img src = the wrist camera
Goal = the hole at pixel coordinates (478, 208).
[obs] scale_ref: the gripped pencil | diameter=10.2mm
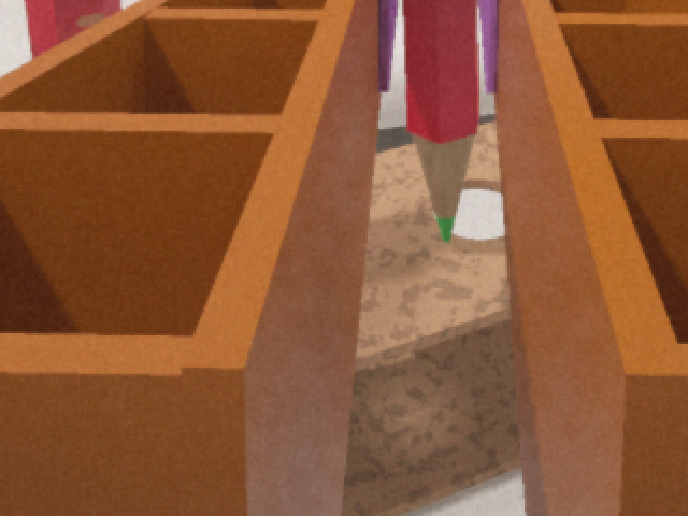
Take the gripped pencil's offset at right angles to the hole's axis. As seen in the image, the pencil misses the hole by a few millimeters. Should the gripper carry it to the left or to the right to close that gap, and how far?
To the right, 4 mm

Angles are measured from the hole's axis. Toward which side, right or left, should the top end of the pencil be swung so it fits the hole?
right

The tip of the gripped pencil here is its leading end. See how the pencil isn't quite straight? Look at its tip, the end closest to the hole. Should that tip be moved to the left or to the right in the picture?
Left

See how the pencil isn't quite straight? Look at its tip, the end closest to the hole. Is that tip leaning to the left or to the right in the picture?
Right

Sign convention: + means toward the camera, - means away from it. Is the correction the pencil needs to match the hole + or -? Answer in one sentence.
The correction is -.

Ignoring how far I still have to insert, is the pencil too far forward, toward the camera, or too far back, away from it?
It's too far forward.
